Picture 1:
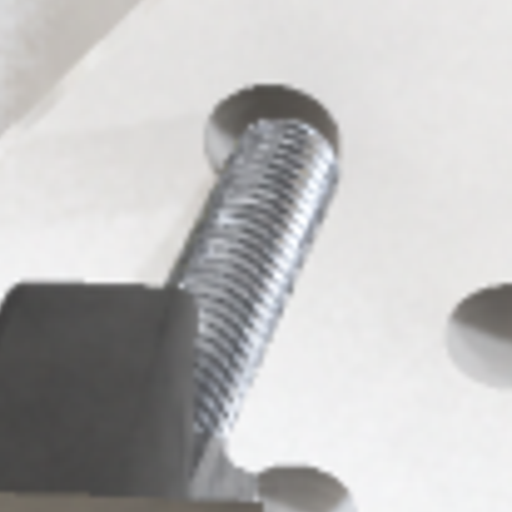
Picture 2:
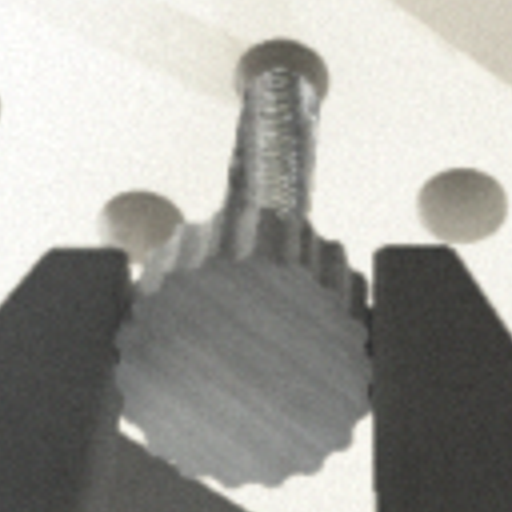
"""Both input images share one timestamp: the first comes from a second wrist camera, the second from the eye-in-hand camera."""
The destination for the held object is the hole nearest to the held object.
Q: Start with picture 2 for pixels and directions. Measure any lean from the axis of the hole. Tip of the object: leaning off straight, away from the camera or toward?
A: Away
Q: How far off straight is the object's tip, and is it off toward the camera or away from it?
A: 10°, away from the camera
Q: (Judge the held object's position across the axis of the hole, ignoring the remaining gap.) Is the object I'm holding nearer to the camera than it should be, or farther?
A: It's farther than it should be.
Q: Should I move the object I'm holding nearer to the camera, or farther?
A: I should move it nearer.
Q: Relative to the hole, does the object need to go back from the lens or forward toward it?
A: Forward toward the lens, 1 mm.
